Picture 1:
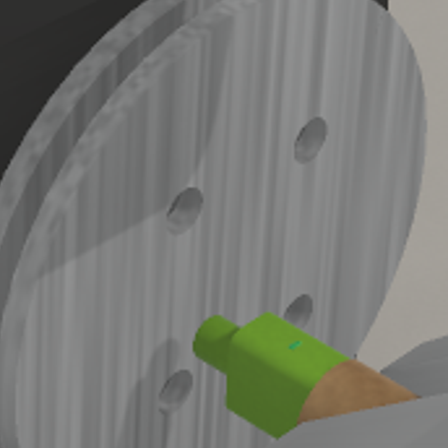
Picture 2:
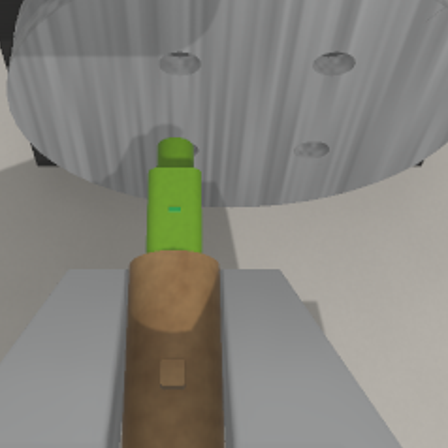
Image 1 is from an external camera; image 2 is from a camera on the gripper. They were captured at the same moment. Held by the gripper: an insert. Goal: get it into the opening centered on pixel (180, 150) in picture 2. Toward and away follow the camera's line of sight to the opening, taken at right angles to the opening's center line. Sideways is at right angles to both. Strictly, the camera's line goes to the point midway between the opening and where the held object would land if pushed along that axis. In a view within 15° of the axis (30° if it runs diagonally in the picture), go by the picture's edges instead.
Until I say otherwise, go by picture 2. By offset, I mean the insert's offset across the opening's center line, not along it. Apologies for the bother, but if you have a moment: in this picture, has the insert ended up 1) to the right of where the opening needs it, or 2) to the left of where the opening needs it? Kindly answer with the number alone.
2

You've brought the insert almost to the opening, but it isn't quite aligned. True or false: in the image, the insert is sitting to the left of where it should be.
True

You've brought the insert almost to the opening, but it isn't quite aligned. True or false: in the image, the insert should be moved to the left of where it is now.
False

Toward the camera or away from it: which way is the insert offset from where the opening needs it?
Toward

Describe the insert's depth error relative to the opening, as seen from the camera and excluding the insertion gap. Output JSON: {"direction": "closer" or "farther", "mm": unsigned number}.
{"direction": "closer", "mm": 10.8}

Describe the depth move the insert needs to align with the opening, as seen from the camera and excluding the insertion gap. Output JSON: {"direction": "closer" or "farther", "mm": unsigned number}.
{"direction": "farther", "mm": 10.8}
